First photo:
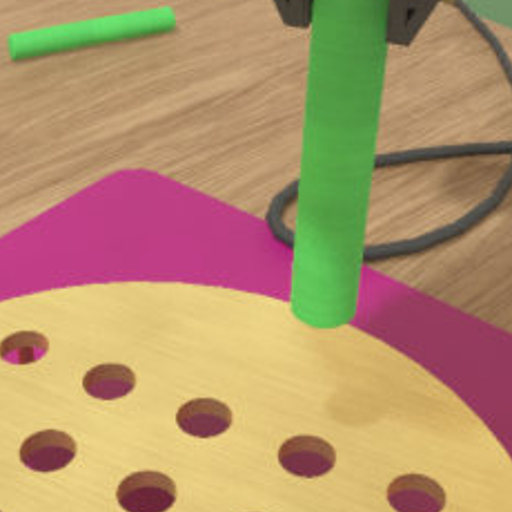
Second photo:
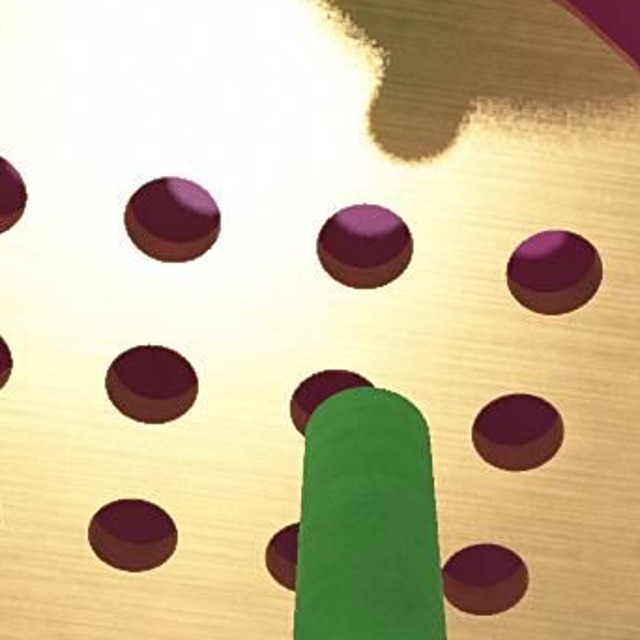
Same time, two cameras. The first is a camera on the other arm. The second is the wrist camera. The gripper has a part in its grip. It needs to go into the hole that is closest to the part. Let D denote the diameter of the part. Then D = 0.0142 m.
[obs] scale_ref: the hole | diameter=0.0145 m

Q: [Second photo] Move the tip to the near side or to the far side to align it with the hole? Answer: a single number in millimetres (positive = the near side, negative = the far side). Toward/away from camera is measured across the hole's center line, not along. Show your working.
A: The second photo: tip at [367, 434], hole at [364, 246]
The first photo: tip at [322, 311], hole at [307, 455]
Let g be the gap along the axis, d the offset away from the second photo's camera, and s the offset to the right in the second photo
s ≈ 0.1 mm
In the second photo it looks 20.5 mm out along the axis: 0.52 g + 0.85 d = 20.5
In the first photo it looks 31.3 mm out along the axis: 0.69 g - 0.71 d - 0.14 s = 31.3
Solving: g = 43.1 mm, d = -2.2 mm
So: -2.2
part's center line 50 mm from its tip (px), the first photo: [343, 101]
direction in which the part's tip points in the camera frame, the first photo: [-0.10, 0.75, 0.65]
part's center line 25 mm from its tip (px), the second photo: [369, 615]
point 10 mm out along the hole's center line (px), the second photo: [365, 285]
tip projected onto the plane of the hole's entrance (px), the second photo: [365, 233]
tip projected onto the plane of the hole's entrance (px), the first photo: [309, 449]
